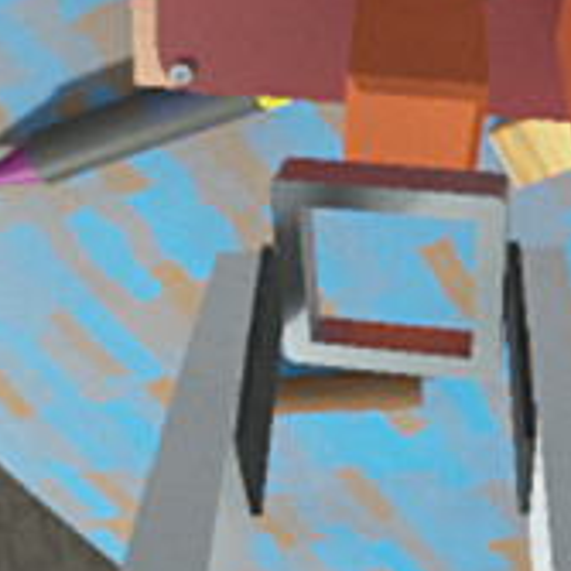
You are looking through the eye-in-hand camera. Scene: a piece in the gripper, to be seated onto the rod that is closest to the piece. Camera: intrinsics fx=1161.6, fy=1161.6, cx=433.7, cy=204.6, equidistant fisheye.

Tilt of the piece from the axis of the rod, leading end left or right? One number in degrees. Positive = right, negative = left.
+9
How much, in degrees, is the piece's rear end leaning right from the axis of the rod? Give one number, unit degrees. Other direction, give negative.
-9
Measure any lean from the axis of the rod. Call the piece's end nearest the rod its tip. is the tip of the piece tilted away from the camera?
yes
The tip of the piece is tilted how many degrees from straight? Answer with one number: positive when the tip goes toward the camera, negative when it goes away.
-6°
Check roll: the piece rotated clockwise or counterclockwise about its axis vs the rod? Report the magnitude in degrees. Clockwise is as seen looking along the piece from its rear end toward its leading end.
7° counterclockwise
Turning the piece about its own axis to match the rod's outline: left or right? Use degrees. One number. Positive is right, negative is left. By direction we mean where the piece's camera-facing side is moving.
+7
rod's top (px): [412, 144]
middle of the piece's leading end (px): [396, 258]
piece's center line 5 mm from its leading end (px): [390, 279]
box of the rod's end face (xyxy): [351, 92, 476, 193]
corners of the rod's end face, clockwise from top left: [359, 92], [476, 102], [462, 193], [351, 184]
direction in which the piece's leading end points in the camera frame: [0.15, -0.54, 0.83]
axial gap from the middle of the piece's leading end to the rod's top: 27 mm
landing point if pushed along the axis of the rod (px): [399, 142]
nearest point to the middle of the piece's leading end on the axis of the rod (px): [410, 260]
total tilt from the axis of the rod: 11°
